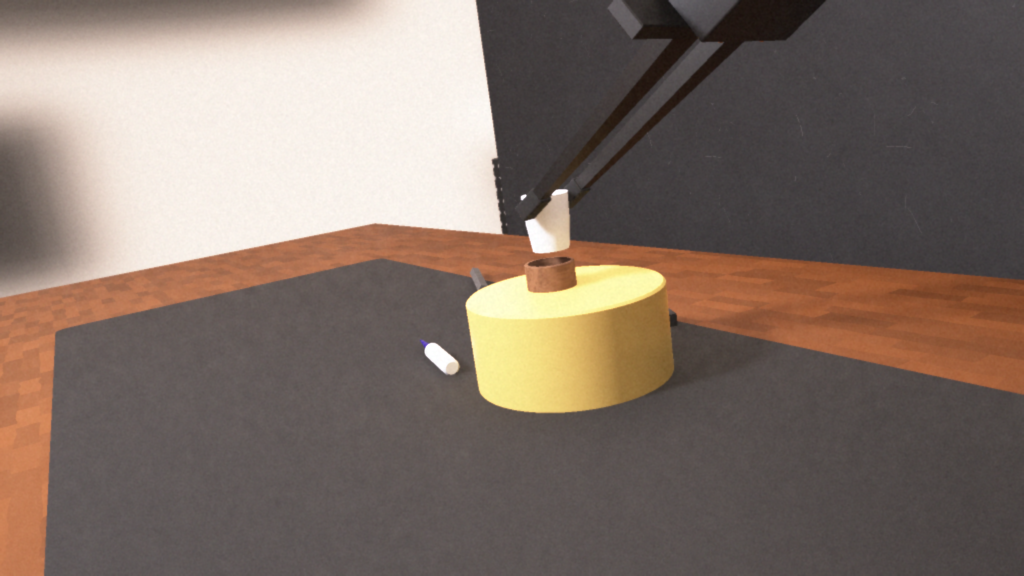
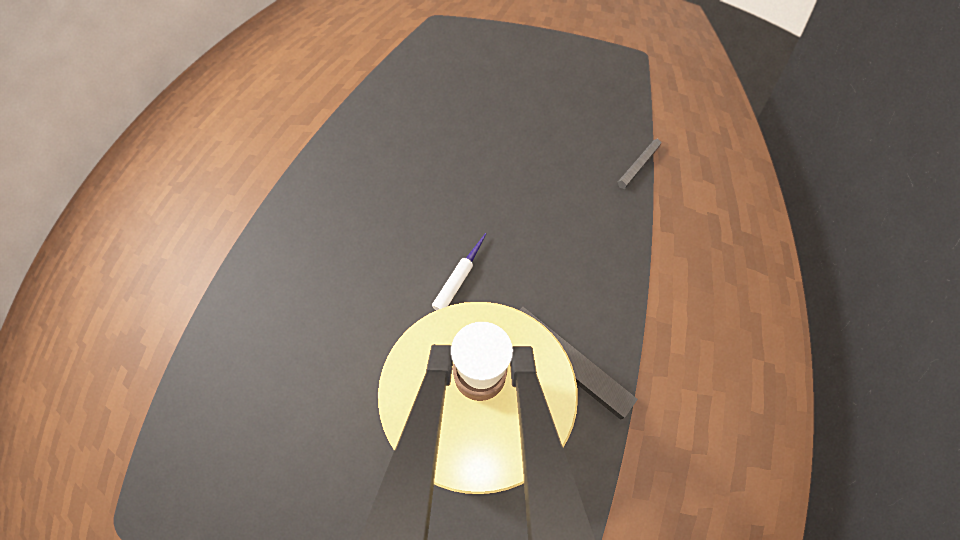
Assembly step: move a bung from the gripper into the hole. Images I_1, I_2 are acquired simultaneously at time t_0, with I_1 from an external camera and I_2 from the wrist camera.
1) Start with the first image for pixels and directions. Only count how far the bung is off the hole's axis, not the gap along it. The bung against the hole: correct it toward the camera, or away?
away
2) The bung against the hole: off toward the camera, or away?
toward the camera
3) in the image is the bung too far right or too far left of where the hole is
too far right
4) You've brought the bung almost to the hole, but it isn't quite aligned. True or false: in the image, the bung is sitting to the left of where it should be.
False
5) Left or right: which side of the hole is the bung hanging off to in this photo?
right
